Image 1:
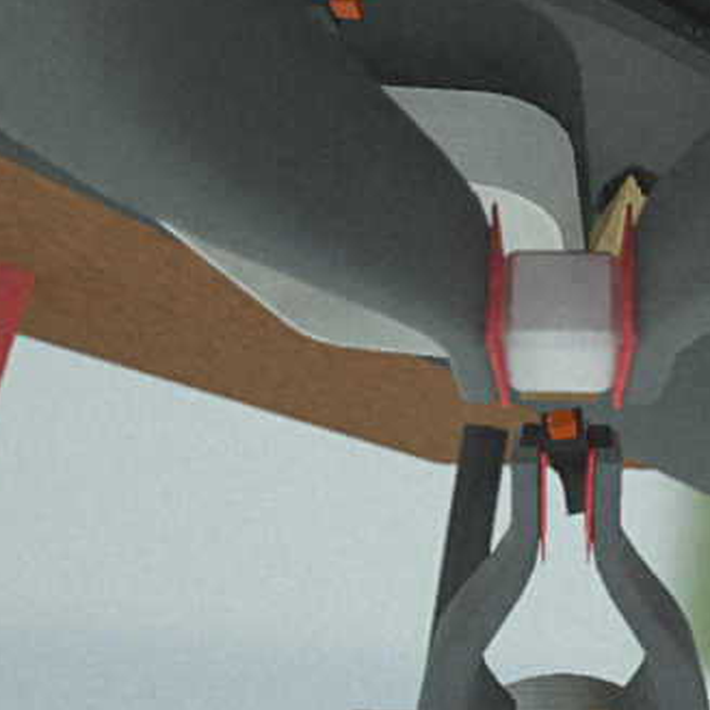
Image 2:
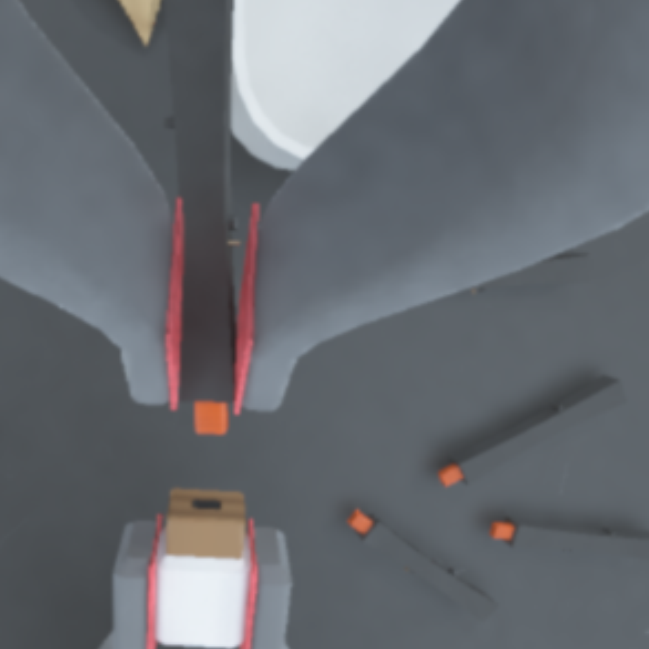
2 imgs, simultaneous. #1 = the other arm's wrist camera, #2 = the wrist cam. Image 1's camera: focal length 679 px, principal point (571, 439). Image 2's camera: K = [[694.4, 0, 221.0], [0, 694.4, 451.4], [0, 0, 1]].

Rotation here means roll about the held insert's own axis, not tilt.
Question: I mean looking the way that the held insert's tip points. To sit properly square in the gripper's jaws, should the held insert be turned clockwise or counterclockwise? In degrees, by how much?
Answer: 8 degrees counterclockwise

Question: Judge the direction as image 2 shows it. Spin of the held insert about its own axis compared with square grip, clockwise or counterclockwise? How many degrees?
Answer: 8 degrees clockwise

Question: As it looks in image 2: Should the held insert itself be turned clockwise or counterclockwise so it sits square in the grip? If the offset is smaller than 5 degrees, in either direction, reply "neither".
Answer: Counterclockwise

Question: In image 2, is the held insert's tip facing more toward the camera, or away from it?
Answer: Away
